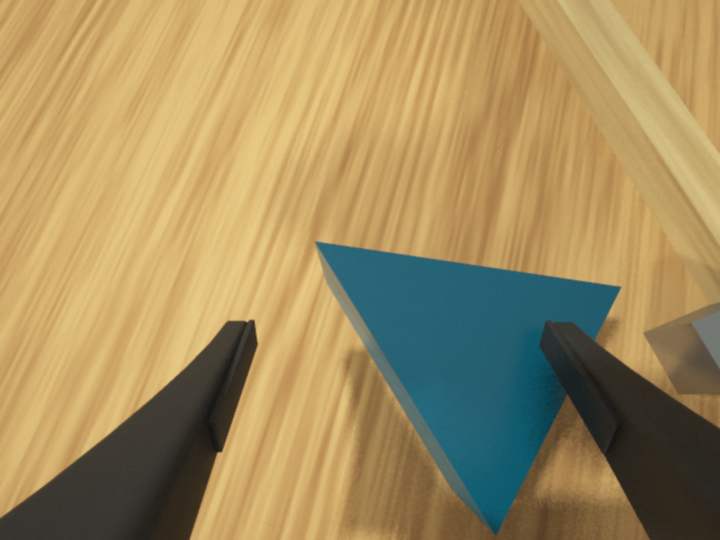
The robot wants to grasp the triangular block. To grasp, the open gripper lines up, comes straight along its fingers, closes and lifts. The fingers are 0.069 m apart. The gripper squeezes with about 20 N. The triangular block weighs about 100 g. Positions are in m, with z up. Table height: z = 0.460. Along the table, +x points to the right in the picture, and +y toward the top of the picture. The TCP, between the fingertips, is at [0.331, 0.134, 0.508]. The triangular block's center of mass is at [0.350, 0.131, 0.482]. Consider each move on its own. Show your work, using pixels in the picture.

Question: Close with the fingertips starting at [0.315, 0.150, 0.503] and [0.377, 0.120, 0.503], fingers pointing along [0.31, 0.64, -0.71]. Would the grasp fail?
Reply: Open fingertips: [337, 273] and [590, 391]
Their height above the table: 0.043 m
Way in: a finger hits the triangular block at [334, 274].
Answer: Yes.

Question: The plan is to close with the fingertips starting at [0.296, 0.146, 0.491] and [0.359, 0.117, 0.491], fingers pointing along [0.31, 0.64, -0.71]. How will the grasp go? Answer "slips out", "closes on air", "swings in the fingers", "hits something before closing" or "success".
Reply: Open fingertips: [274, 296] and [499, 405]
Their height above the table: 0.031 m
Way in: a finger hits the triangular block at [494, 485].
Answer: hits something before closing
